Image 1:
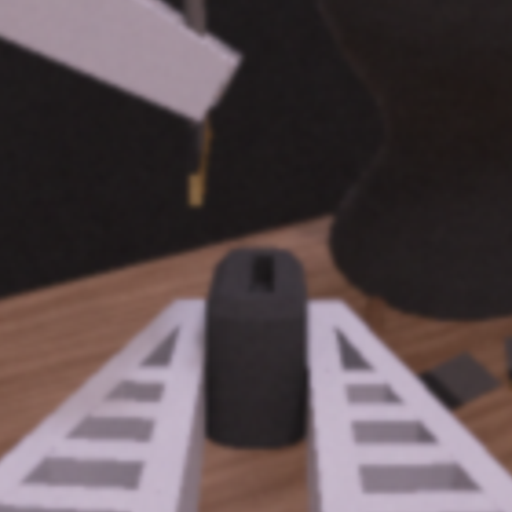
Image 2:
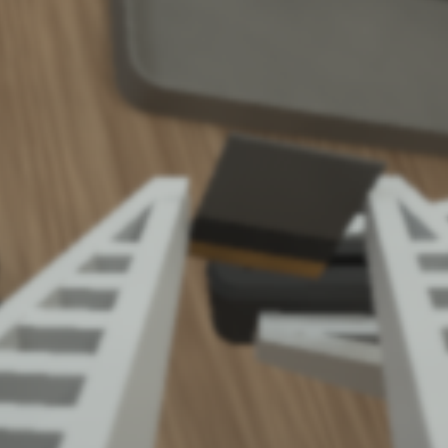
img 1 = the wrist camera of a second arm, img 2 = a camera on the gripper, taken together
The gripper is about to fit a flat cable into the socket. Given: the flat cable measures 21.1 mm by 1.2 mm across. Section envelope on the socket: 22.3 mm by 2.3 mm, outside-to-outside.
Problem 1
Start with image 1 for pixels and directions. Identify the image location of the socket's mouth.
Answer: (262, 270)

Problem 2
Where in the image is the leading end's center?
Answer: (200, 169)

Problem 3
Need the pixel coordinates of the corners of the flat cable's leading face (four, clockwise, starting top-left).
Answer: (200, 137), (209, 137), (200, 205), (190, 205)

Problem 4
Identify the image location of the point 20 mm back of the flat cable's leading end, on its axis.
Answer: (195, 20)

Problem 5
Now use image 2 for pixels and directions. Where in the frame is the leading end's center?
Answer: (249, 263)

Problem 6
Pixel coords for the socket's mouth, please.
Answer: (313, 260)

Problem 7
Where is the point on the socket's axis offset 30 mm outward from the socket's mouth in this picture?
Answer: (317, 138)

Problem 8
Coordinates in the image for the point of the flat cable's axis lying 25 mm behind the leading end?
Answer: (302, 162)

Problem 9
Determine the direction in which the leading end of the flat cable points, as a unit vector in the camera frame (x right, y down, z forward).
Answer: [-0.26, 0.70, 0.66]

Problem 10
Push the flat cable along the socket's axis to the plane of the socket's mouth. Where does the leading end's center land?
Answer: (251, 303)

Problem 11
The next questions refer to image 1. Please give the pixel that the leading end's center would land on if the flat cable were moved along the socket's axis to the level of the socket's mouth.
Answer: (200, 254)

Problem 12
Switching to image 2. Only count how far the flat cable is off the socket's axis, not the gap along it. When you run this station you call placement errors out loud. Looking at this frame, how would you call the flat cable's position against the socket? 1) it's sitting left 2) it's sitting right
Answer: 1

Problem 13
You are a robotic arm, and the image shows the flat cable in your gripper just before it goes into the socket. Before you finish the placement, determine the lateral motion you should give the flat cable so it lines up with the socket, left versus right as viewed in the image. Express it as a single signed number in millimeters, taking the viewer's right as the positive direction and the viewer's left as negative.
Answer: +9.8 mm

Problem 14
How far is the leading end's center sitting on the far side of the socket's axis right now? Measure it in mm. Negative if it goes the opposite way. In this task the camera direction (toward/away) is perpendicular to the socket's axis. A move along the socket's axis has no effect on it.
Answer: -8.1

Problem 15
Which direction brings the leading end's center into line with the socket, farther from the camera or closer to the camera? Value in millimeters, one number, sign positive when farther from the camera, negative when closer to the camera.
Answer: +8.1

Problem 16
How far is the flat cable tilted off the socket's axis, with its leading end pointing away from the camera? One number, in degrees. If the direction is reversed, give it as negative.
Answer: +1

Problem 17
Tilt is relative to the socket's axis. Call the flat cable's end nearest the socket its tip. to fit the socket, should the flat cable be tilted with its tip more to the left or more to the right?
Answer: right

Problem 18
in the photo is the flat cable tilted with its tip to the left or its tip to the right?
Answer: left

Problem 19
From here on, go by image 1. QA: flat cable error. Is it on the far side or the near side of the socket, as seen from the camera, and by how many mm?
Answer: Far side, 10.0 mm
